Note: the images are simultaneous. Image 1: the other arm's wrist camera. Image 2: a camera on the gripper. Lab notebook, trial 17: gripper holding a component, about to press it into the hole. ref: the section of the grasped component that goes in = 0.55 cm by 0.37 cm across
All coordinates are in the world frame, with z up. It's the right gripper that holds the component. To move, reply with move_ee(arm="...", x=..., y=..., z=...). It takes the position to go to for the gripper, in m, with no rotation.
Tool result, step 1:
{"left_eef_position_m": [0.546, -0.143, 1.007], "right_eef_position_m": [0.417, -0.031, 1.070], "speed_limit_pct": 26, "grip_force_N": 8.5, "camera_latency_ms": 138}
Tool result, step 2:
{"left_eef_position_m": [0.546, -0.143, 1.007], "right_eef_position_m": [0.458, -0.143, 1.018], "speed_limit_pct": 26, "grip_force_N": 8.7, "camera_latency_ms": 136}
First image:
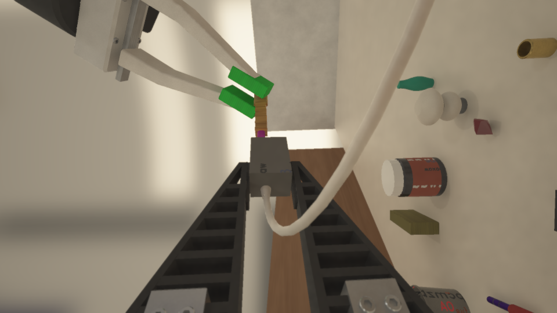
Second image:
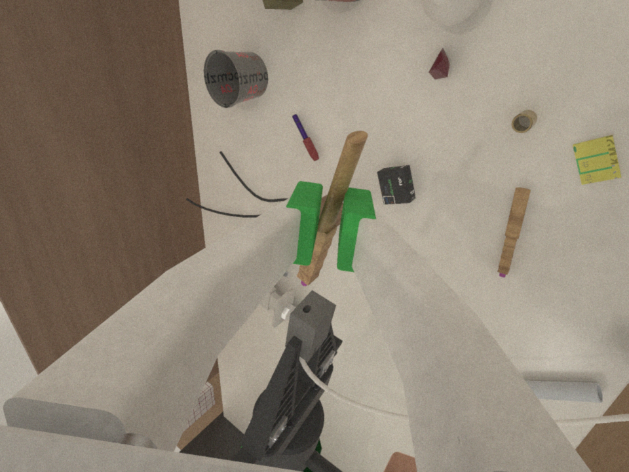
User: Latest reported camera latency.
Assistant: 136 ms
